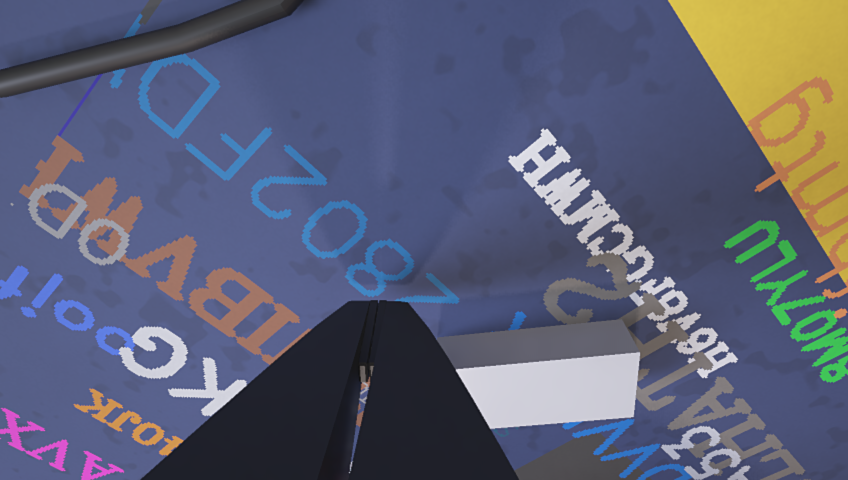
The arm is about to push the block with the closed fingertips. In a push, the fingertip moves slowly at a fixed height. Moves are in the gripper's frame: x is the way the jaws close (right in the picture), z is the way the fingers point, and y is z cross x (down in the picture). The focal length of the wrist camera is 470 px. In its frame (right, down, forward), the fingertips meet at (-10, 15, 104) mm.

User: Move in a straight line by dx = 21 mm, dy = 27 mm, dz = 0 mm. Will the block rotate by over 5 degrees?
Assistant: Yes.

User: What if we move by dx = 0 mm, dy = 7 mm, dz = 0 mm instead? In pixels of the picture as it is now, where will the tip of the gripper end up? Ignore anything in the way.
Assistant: (380, 332)

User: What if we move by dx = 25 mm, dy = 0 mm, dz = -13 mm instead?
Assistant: (498, 350)
